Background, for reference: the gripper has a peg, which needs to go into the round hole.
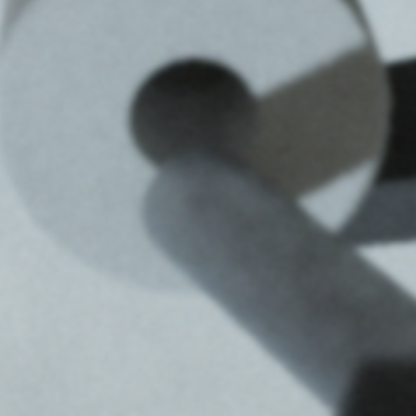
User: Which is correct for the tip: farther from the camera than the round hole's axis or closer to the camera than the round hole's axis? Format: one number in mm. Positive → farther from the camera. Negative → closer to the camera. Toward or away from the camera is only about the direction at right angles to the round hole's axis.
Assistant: 3.6
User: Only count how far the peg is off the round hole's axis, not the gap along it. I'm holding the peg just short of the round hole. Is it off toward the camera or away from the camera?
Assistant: It's off away from the camera.
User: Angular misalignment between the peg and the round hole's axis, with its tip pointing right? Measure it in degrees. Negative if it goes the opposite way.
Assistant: -20
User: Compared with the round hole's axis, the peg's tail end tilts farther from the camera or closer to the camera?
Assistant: farther
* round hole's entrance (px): (193, 117)
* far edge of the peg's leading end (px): (205, 258)
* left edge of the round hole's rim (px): (127, 126)
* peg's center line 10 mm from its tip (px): (296, 287)
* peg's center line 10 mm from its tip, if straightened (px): (210, 299)
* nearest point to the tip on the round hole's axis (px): (194, 126)
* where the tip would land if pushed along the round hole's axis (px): (198, 194)
